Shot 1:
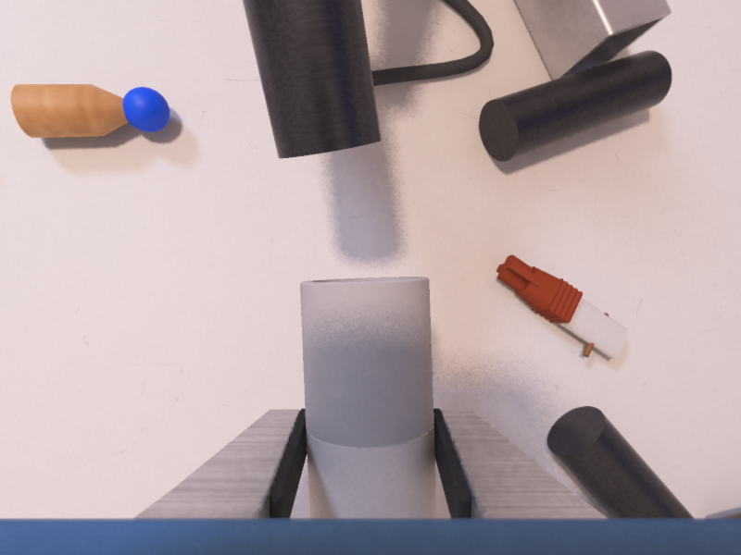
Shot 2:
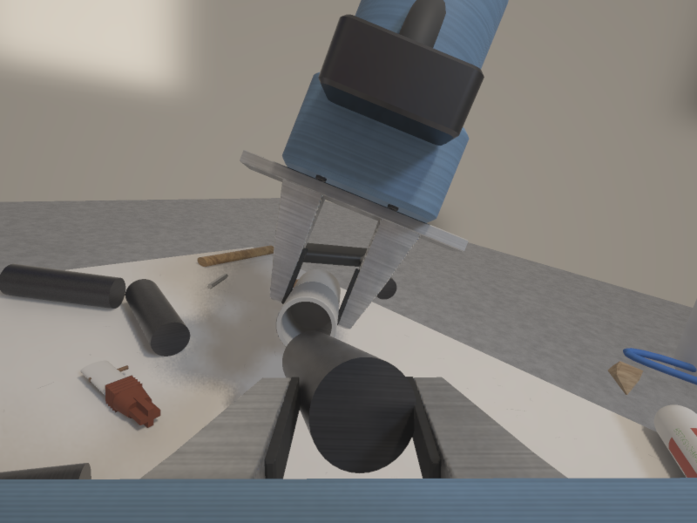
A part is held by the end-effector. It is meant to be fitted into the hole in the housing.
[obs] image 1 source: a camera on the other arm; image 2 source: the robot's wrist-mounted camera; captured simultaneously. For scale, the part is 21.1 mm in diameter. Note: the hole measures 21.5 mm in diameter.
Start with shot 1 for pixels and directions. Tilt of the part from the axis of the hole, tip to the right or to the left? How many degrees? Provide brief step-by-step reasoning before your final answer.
Tip at [330, 148]
20 mm back along its center line: [309, 38]
If it were straight, that would be at [326, 49]
The difference has a component of 14.5 px to the left
At about 5.17 px/mm, that's 14.5 / 5.17 = 2.8 mm
Its rear end leans asin(2.8 / 20) = 8° that way, so its tip points to the right
Final answer: right, 8°

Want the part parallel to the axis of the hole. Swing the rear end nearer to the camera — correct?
no

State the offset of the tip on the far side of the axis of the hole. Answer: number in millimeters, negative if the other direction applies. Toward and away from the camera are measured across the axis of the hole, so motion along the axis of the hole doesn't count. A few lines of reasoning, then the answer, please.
Shot 1: tip at [330, 148], hole at [364, 279]
Shot 2: tip at [312, 360], hole at [306, 326]
Let g be the gap along the axis, d the offset away from shot 1's camera, and s the offset to the right in shot 1
s ≈ -5.9 mm
In shot 1 it looks 26.7 mm out along the axis: 1.0 g + 0.03 d = 26.7
In shot 2 it looks 10.8 mm out along the axis: 0.34 g + 0.94 d = 10.8
Solving: g = 26.6 mm, d = 1.9 mm
Final answer: +1.9

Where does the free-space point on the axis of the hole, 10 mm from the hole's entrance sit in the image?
[362, 229]

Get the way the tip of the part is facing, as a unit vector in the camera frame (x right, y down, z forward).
[0.16, 0.92, 0.35]

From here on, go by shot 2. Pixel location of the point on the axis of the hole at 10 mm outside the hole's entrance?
[303, 334]

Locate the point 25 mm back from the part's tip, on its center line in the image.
[324, 373]

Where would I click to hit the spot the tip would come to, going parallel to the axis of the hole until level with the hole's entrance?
[318, 334]

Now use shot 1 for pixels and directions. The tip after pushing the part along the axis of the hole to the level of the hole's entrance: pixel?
[335, 280]

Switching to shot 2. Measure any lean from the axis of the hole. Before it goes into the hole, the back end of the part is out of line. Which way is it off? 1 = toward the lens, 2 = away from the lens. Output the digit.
1
